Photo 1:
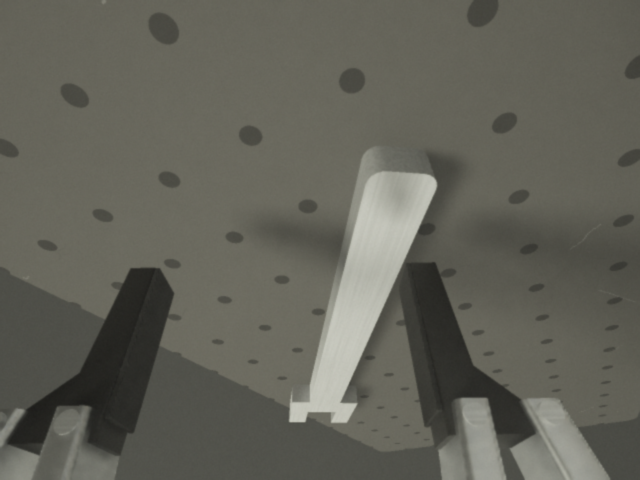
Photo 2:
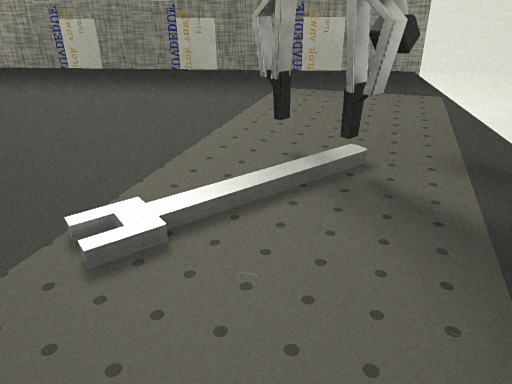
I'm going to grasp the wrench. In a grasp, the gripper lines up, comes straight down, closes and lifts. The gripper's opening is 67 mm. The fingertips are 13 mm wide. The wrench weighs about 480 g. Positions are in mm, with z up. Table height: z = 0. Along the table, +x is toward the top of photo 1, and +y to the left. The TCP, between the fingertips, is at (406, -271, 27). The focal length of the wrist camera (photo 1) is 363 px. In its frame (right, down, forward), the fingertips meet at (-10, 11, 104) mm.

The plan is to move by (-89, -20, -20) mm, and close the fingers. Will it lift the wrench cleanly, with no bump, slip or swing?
Yes

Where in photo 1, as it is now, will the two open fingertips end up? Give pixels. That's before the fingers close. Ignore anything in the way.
(272, 347) and (404, 344)
